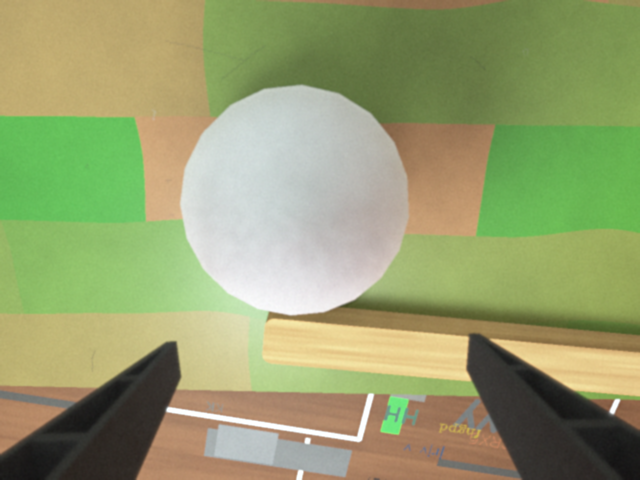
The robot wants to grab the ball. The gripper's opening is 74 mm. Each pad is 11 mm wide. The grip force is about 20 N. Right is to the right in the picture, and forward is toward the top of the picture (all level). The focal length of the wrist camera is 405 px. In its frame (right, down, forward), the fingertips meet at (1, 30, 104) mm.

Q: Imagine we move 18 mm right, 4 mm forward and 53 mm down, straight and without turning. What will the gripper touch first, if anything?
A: The ball

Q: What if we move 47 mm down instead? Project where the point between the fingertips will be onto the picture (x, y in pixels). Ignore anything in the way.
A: (321, 286)

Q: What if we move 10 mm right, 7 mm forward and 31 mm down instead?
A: (351, 284)

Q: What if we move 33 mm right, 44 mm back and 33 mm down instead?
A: (411, 414)
